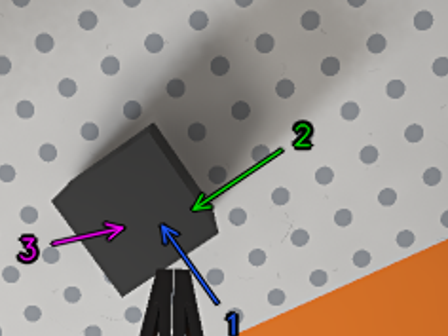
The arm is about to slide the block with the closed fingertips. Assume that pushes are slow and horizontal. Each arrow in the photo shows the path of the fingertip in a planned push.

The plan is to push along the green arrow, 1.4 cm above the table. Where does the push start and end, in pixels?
From (281, 150) to (194, 209)

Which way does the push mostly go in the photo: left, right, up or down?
left

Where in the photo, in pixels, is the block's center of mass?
(138, 204)

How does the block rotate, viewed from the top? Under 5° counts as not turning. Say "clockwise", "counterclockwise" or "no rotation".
clockwise
